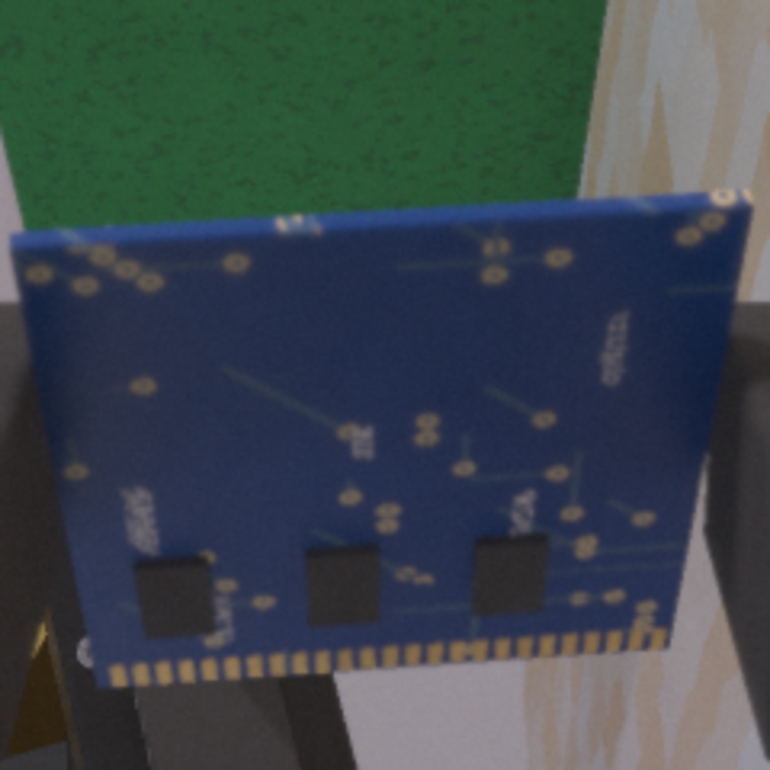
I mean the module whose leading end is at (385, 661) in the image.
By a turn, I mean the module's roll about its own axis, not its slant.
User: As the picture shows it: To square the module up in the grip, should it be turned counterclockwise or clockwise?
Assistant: Clockwise
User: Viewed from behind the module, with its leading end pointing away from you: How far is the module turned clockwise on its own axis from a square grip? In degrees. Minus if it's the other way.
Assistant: -4
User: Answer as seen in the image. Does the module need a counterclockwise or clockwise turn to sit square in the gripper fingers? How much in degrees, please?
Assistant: Clockwise, 4°
